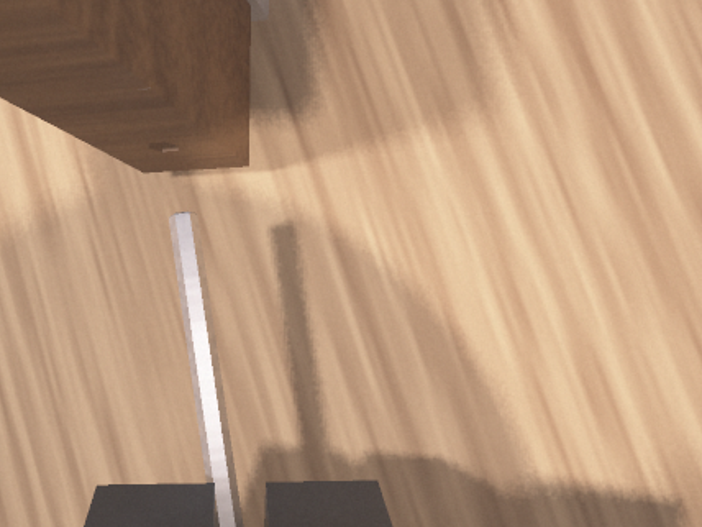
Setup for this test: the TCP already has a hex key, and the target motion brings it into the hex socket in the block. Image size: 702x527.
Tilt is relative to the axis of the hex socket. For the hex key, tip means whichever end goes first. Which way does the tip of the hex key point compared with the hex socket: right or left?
Left

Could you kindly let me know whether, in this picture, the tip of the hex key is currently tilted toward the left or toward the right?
The tip is tilted toward the left.

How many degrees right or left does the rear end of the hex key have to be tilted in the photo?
9.0° left.

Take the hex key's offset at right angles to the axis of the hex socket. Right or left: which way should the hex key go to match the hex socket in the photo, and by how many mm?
Left, 2.5 mm

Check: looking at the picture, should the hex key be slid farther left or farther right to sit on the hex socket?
Farther left

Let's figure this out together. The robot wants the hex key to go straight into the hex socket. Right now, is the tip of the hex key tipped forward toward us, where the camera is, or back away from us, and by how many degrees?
Back away from us, 3.3 degrees.

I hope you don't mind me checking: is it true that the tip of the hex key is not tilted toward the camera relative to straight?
Yes

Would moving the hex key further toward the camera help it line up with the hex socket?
No
